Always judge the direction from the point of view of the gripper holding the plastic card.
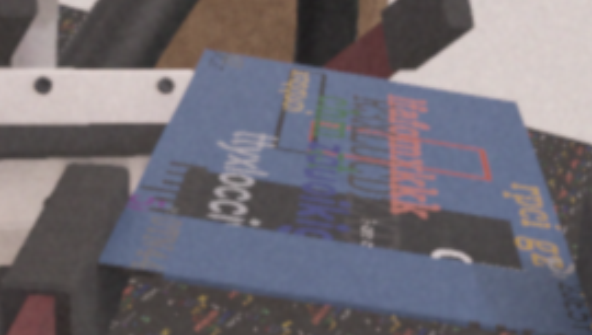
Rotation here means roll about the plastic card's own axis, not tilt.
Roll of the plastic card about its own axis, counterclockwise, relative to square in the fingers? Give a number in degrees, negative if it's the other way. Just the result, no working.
-6
